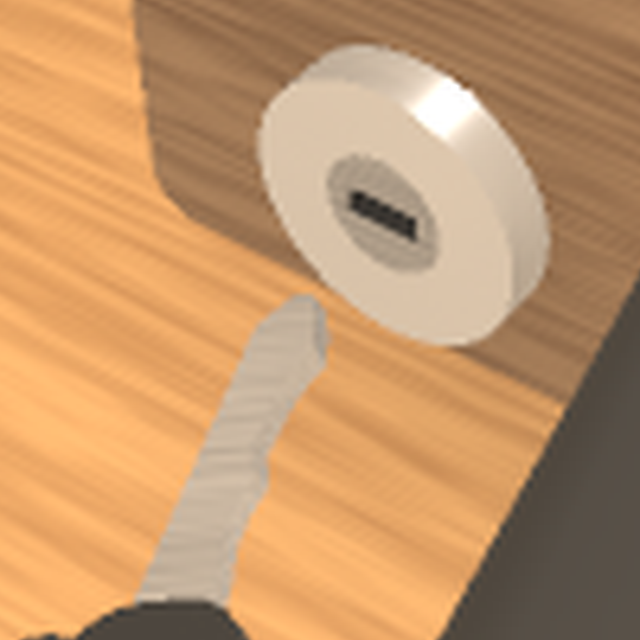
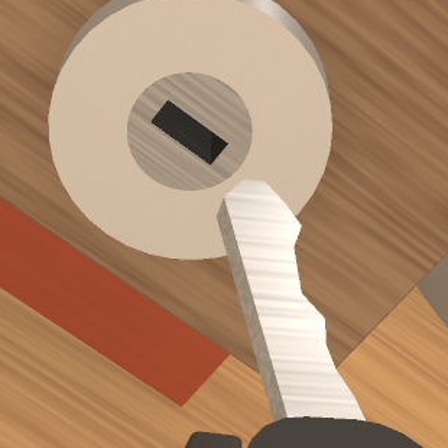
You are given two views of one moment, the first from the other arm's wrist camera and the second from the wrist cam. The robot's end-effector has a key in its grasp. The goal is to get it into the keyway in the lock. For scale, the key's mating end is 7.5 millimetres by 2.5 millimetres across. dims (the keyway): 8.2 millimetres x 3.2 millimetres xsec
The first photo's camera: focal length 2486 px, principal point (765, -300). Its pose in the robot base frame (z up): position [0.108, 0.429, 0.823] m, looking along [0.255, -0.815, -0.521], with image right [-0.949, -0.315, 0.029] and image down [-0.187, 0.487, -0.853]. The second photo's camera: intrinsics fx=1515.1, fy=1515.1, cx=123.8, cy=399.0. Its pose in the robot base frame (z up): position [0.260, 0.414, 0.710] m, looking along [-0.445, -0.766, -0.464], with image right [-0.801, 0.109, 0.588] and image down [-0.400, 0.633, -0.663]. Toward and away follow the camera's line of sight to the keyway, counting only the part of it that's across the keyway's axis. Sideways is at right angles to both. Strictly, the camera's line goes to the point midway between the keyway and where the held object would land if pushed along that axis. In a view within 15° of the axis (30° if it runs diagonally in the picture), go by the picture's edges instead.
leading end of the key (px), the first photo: (309, 304)
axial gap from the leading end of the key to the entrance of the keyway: 0.0161 m
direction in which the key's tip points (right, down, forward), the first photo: [0.19, -0.60, 0.78]
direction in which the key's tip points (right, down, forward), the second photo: [-0.15, -0.75, 0.65]
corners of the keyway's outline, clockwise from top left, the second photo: (168, 99), (228, 143), (210, 165), (150, 121)
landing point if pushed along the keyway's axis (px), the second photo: (249, 127)
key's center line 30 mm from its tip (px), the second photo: (321, 422)
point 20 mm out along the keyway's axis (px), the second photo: (183, 212)
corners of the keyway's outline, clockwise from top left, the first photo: (348, 186), (416, 218), (418, 243), (350, 211)
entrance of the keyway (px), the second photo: (189, 132)
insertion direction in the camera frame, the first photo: [0.51, -0.43, 0.74]
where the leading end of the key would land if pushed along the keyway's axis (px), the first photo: (420, 198)

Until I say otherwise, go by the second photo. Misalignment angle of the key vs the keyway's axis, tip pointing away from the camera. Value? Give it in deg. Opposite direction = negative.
-17

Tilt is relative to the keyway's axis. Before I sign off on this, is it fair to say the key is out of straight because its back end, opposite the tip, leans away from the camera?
Yes
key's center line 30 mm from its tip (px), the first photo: (182, 602)
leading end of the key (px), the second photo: (250, 190)

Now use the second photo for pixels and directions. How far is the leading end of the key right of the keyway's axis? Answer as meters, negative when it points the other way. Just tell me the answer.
+0.0064

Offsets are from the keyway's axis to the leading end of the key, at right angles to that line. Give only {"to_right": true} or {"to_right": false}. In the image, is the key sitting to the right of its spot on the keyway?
{"to_right": true}

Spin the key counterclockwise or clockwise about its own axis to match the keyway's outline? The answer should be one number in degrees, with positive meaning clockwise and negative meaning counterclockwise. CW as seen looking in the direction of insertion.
+22

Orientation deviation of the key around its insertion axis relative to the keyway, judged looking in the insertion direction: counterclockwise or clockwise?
counterclockwise

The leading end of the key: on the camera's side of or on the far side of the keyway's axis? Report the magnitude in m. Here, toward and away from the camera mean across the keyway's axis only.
camera's side, 0.0008 m

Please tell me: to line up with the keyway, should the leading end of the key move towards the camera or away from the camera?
away
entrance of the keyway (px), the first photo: (383, 214)

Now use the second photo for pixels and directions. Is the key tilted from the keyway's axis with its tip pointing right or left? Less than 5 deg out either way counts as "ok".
left

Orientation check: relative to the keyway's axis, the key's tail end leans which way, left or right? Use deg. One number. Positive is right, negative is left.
+12
